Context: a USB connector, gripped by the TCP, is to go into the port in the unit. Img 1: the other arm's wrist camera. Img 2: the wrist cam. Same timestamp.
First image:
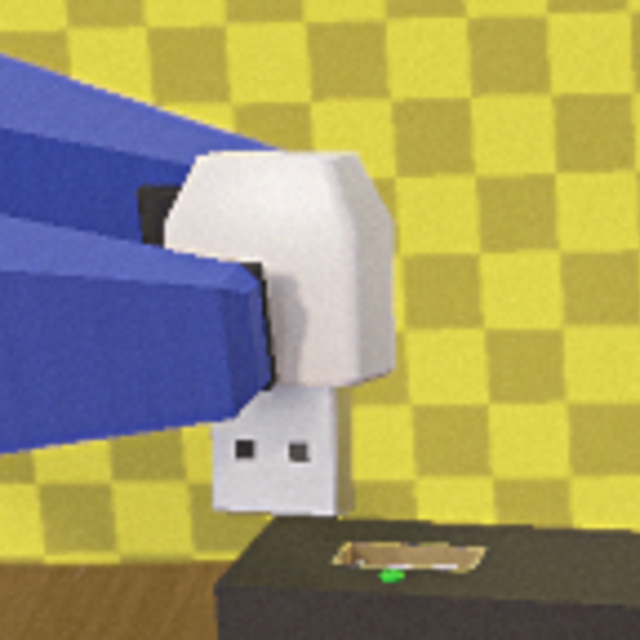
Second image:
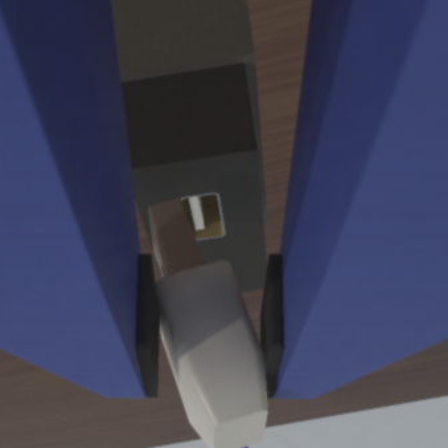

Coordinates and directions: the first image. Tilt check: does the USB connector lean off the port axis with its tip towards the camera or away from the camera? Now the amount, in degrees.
11° towards
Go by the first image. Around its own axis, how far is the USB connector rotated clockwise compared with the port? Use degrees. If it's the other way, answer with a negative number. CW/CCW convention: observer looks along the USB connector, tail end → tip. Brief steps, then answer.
Across its tip, its midline runs from (223, 508) to (346, 514)
Matched to the port, that would run from (220, 509) to (348, 513)
So it's rolled about 6° clockwise
=> 6
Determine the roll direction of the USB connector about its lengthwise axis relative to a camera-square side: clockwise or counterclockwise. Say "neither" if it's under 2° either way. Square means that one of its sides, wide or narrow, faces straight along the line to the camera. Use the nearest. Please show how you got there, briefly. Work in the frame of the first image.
Across its tip, its midline runs from (223, 508) to (346, 514)
Square to the camera, that would run from (216, 512) to (351, 510)
So it's rolled about 24° clockwise
=> Clockwise
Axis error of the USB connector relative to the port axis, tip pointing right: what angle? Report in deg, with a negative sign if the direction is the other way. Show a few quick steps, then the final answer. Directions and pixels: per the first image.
Tip at (284, 511)
30 mm back along its center line: (277, 173)
If it were straight, that would be at (258, 185)
The difference has a component of 19.3 px right
At about 11.51 px/mm, that's 19.3 / 11.51 = 1.7 mm
Its tail end leans asin(1.7 / 30) = 3° that way, so its tip points left
=> -3
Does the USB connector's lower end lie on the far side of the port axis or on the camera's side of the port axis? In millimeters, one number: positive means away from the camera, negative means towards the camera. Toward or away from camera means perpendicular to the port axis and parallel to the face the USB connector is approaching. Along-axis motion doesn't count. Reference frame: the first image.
-1.4
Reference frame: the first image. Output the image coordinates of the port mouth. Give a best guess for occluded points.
(409, 556)
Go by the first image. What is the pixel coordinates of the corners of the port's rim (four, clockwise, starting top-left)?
(350, 542), (484, 549), (469, 569), (333, 563)
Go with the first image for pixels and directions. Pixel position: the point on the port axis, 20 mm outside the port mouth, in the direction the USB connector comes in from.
(395, 344)
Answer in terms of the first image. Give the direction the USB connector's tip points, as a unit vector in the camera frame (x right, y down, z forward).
[0.02, 0.98, 0.19]
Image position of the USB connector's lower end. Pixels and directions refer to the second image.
(166, 224)
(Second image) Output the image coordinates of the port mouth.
(203, 217)
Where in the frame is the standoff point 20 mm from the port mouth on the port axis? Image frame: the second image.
(218, 342)
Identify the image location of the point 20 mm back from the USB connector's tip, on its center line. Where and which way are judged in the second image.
(211, 352)
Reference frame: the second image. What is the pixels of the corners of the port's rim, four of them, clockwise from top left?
(180, 198), (216, 193), (223, 235), (191, 240)
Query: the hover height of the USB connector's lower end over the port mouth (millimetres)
5.7
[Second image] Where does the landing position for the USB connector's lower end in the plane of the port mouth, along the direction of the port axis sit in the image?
(162, 187)
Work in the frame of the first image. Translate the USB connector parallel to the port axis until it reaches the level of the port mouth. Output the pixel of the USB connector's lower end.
(288, 570)
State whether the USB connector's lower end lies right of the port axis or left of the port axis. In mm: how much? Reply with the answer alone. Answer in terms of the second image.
5.4 mm left
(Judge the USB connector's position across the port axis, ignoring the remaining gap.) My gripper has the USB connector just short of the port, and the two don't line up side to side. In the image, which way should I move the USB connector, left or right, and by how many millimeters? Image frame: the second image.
Right, 5.4 mm
